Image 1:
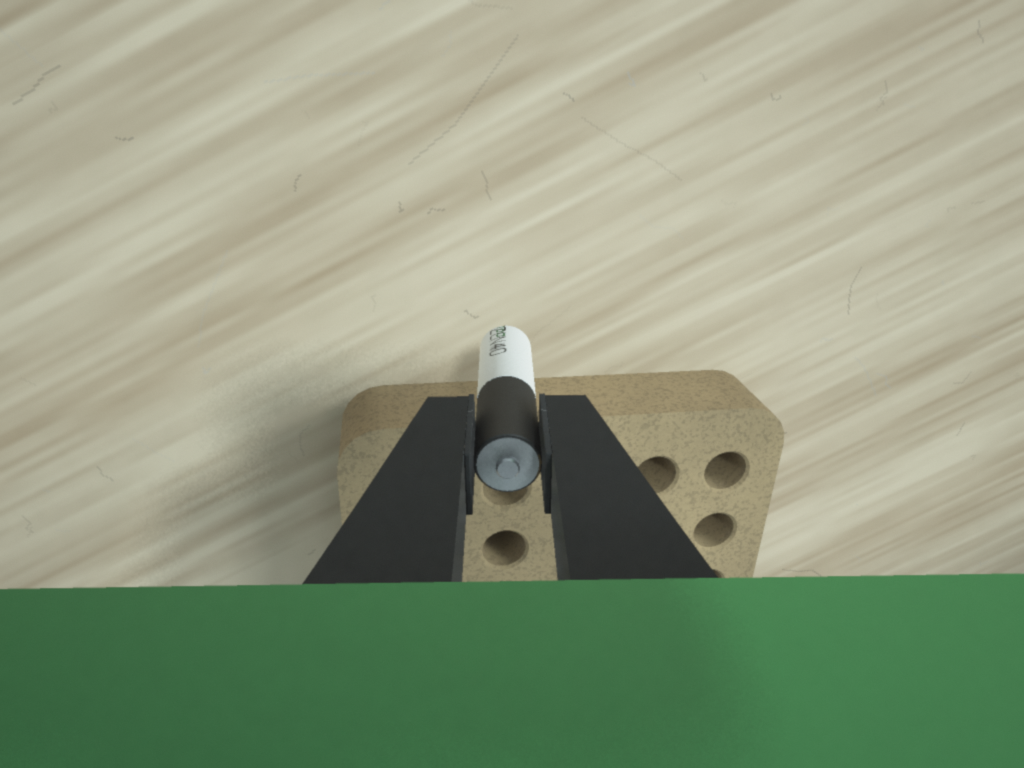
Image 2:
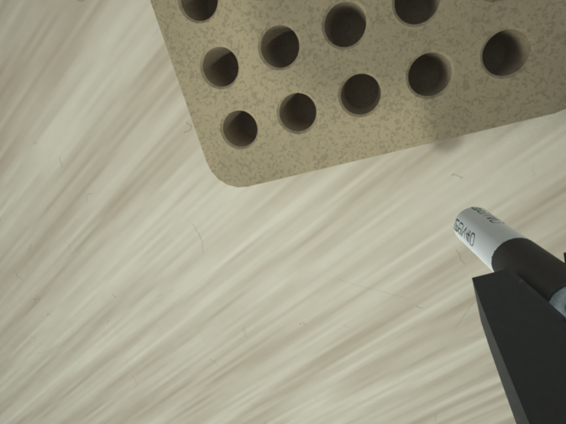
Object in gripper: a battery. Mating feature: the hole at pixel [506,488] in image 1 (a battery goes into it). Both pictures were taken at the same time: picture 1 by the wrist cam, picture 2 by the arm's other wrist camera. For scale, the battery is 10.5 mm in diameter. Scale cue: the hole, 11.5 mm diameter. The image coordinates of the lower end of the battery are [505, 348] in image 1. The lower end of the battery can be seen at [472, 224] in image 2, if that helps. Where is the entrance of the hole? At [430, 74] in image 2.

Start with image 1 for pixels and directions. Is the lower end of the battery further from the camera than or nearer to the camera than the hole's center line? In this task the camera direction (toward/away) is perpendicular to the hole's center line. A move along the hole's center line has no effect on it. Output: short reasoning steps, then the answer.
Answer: Tip at [505, 348], hole at [506, 488]
Gap along the axis ≈ 10.1 mm
Pushed straight in, it lands at [498, 330]
Its miss has a component of 152.1 px nearer to the camera
Scale that way ≈ 3.71 px/mm
Offset = 152.1 / 3.71 = 41.0 mm
So: nearer
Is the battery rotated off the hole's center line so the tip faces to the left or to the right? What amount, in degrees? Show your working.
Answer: Tip at [505, 348]
30 mm back along its center line: [506, 419]
If it were straight, that would be at [533, 418]
The difference has a component of 25.5 px to the left
At about 5.9 px/mm, that's 25.5 / 5.9 = 4.3 mm
Its tail end leans asin(4.3 / 30) = 8° that way, so its tip points to the right
So: right, 8°
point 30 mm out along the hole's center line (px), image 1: [529, 569]
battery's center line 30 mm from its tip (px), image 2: [531, 271]
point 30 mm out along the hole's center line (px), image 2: [451, 77]
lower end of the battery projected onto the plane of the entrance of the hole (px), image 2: [463, 211]
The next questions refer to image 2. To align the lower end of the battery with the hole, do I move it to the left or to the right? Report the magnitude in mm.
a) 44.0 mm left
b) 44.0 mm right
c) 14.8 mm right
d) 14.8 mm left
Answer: d
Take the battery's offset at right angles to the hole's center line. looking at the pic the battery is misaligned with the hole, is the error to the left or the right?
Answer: to the right
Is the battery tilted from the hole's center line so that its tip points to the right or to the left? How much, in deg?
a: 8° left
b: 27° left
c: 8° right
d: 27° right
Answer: a
